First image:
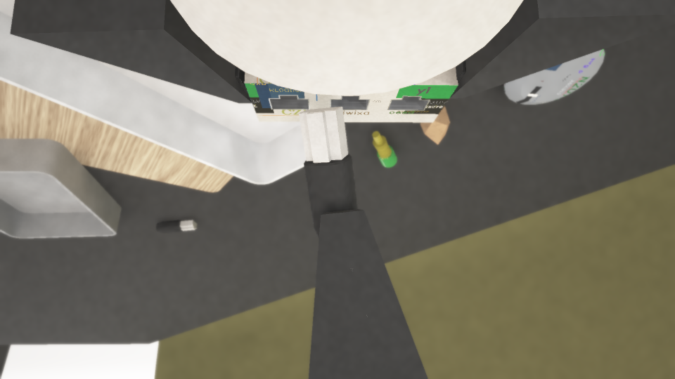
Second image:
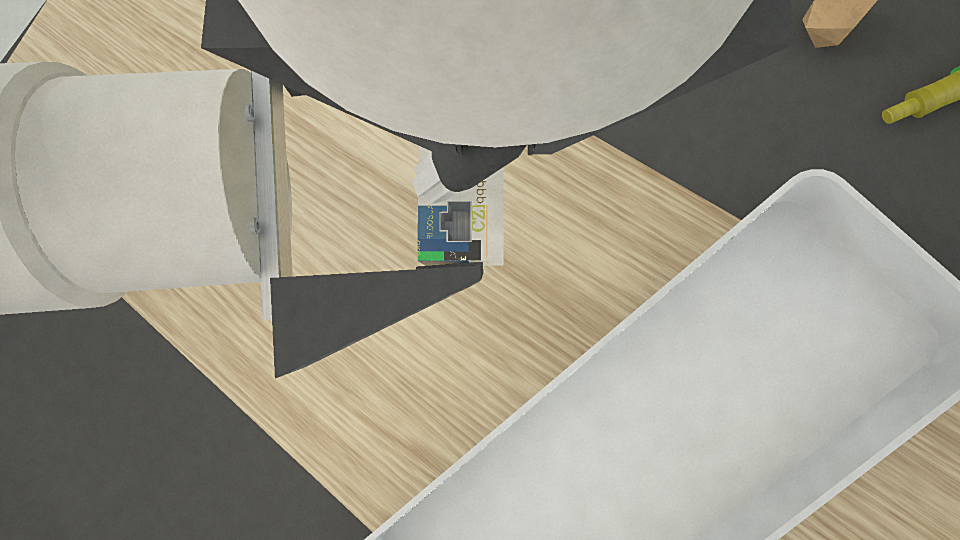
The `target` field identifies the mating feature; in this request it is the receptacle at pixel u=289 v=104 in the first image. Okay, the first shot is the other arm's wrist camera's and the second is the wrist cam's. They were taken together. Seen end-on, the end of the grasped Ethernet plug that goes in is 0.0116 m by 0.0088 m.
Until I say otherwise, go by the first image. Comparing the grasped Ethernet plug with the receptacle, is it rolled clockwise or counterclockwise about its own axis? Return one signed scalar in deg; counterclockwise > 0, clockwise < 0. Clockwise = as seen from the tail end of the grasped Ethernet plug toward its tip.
+23.1
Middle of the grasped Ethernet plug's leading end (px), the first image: (320, 109)
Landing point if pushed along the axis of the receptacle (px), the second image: (432, 189)

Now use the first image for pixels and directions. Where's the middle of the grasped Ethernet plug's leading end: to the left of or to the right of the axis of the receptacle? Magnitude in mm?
Right, 9.6 mm

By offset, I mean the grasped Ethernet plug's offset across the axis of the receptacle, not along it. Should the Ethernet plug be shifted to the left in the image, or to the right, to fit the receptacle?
It should be shifted to the left.
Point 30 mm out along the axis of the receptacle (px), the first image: (288, 194)
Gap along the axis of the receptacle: 5.9 mm

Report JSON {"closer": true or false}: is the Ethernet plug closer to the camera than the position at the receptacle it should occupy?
{"closer": true}
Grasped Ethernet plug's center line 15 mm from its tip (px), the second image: (453, 166)

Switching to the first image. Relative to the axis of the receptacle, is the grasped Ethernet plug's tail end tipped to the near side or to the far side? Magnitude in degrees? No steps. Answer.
Far side, 32.6°
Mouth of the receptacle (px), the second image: (459, 221)
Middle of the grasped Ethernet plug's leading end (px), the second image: (430, 184)
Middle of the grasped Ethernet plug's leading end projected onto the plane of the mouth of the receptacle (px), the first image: (320, 91)
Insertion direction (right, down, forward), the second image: [0.03, 0.08, 1.00]

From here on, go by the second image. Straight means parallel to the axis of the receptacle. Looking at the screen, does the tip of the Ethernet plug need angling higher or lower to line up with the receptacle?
Higher
